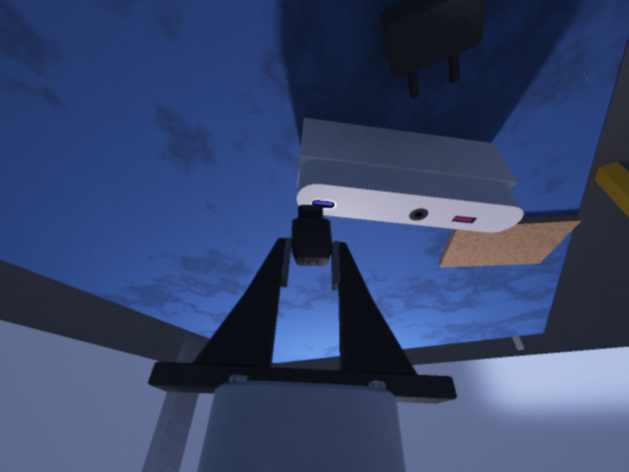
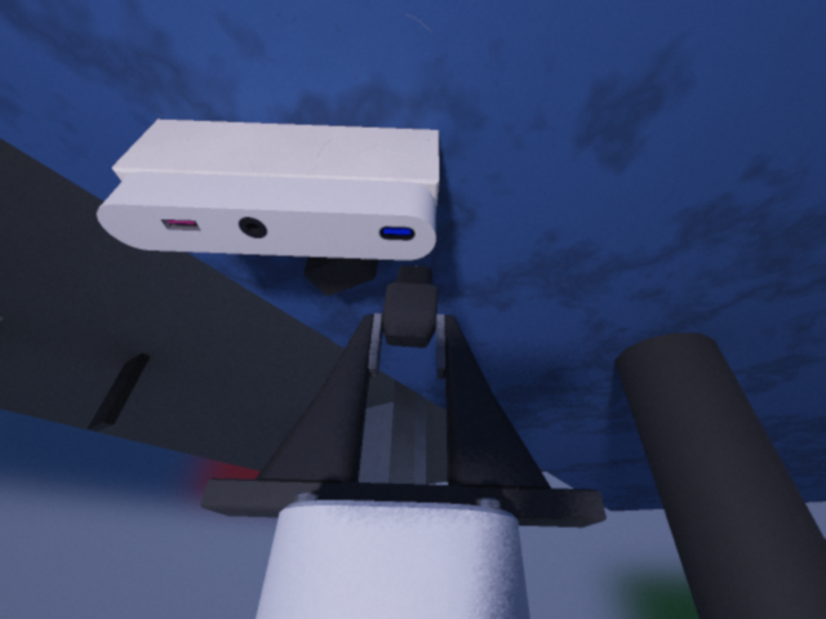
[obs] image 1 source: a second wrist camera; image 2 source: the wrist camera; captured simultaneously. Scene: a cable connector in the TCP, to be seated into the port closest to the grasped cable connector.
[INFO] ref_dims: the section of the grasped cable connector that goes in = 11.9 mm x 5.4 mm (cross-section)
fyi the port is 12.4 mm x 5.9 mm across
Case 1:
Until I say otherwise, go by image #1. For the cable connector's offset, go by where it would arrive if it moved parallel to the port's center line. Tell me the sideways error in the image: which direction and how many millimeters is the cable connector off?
Left, 6.3 mm
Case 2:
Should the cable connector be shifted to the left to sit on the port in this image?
No
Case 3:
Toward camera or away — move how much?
8.0 mm away from the camera.
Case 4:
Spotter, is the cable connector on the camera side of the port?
Yes
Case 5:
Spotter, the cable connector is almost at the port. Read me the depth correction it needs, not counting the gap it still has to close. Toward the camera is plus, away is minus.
-8.0 mm
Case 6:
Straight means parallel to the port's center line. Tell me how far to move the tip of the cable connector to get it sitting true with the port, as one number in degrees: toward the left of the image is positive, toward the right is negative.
-4°
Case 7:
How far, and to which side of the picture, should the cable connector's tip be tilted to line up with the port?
4° to the right
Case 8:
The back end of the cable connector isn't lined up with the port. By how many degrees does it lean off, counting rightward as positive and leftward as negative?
+4°
